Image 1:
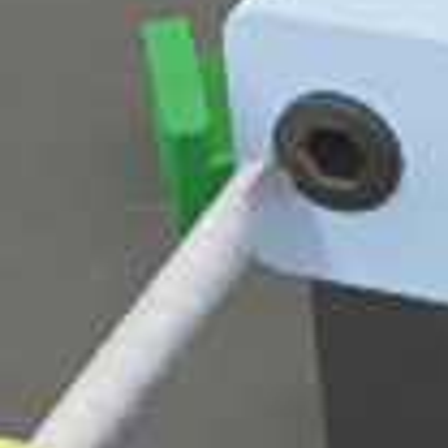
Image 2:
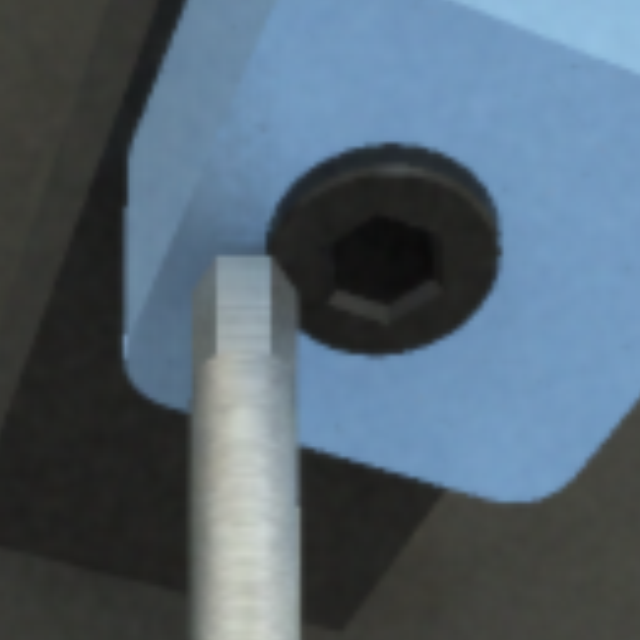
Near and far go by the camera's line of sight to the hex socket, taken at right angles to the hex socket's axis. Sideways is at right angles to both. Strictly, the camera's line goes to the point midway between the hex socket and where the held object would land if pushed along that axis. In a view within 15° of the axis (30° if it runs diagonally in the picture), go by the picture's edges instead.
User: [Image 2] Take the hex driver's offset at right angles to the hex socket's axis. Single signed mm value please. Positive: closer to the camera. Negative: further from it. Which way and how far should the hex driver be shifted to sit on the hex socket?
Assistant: 1.0
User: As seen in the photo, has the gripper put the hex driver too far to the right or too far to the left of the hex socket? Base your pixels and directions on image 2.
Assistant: It has put it too far to the left.
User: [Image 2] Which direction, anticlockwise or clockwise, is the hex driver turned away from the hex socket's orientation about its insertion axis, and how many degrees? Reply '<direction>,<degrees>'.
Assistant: anticlockwise,22
